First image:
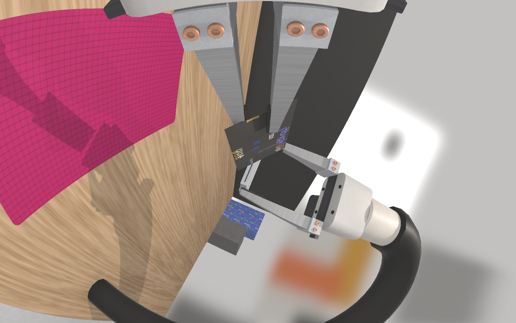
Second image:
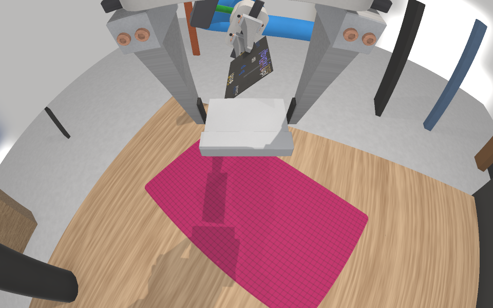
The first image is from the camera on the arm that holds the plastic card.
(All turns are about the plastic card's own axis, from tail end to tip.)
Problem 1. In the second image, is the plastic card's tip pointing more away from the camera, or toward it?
Toward
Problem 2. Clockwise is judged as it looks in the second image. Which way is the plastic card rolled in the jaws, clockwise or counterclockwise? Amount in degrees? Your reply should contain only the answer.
Clockwise, 26 degrees
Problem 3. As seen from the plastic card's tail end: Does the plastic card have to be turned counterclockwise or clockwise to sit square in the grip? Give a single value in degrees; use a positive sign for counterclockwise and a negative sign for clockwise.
-26
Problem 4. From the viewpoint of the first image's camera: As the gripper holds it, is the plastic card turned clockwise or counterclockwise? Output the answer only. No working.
Counterclockwise
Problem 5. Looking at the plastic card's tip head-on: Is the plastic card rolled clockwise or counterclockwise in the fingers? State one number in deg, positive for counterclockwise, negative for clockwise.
-26
